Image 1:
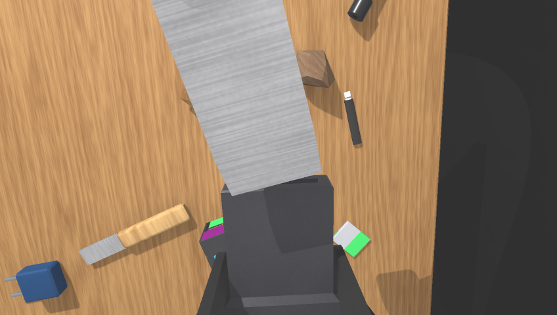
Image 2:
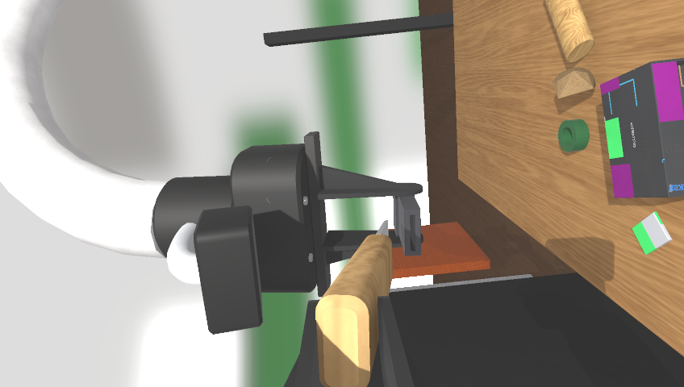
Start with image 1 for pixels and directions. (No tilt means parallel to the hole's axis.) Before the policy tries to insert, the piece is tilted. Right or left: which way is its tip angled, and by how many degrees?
Right, 13 degrees
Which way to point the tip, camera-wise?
Toward the camera.
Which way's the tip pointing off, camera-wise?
Away from the camera.
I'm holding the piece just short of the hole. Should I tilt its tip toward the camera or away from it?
Toward the camera.
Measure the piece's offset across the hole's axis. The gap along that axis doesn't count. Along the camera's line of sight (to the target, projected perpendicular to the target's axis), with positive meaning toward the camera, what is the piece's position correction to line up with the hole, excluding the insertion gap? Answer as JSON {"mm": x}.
{"mm": -13.5}
